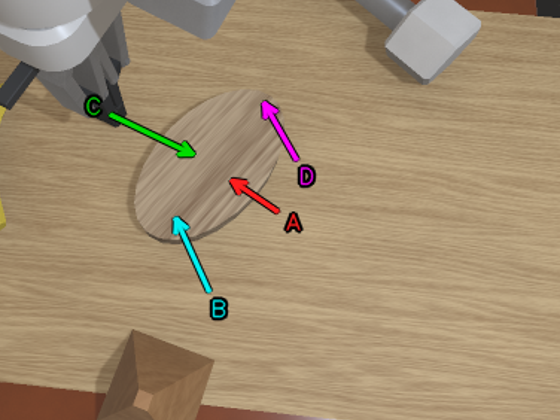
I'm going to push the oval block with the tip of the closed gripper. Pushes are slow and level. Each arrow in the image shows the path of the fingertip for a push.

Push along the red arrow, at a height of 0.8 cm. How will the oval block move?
It slides along with almost no turn.
